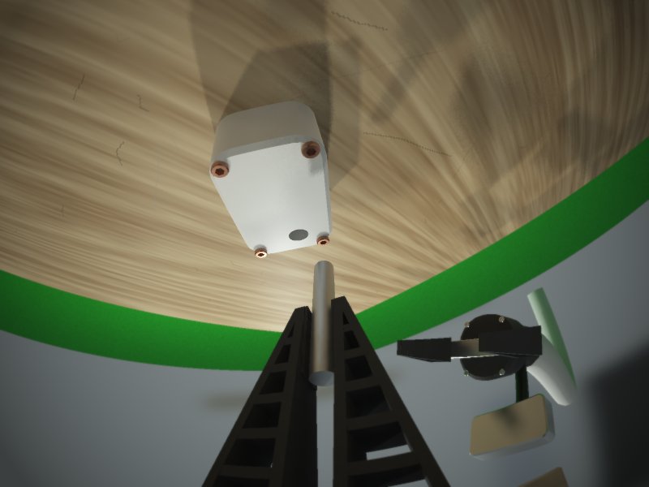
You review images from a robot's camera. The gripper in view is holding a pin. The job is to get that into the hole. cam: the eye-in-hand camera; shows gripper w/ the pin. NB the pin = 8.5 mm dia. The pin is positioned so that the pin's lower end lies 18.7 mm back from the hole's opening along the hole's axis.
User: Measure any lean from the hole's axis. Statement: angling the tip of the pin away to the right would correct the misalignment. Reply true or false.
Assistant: false
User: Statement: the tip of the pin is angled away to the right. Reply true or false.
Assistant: true
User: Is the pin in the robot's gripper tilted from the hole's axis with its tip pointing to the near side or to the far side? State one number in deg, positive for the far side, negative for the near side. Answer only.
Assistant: 29
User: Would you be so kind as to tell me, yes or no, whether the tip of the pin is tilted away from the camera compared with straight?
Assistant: Yes
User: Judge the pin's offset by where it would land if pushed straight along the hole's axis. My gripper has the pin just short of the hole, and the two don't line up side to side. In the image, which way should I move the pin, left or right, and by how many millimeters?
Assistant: Left, 8 mm
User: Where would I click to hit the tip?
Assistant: (323, 268)
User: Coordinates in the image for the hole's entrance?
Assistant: (298, 235)
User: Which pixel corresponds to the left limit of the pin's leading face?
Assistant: (314, 269)
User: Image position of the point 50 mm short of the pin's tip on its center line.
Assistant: (323, 363)
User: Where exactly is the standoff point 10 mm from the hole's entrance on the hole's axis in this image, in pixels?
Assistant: (301, 253)
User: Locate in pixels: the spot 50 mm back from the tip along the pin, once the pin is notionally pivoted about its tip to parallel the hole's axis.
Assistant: (348, 384)
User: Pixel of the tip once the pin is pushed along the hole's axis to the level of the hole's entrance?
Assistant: (316, 233)
